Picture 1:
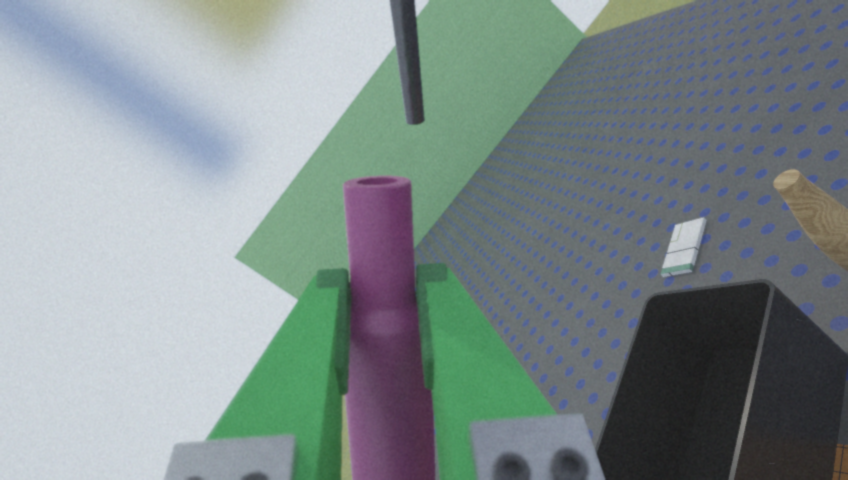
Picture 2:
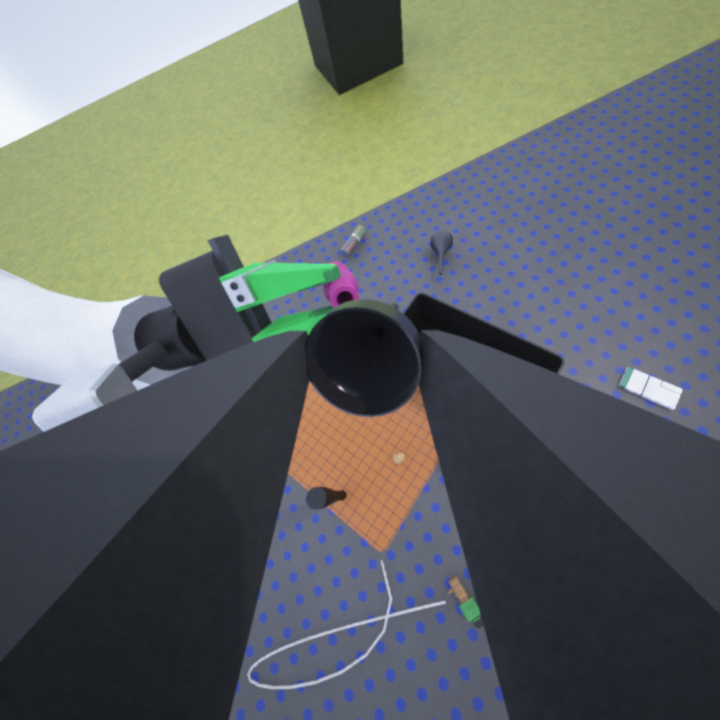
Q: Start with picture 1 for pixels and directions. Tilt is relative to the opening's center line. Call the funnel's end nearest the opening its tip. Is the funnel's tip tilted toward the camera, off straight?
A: No.

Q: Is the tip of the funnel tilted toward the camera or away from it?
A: away

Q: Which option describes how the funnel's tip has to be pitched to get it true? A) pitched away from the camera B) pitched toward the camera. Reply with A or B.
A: B

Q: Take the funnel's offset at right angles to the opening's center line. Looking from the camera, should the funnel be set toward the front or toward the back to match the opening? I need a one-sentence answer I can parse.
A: It should be set toward the front.

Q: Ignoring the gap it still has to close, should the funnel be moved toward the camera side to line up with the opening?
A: Yes

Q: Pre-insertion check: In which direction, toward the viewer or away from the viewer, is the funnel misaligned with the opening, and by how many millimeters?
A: Away from the viewer, 22.8 mm

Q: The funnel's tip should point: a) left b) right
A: a

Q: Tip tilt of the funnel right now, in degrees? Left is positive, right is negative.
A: -5°

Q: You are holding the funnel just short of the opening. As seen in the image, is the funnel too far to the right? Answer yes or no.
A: Yes
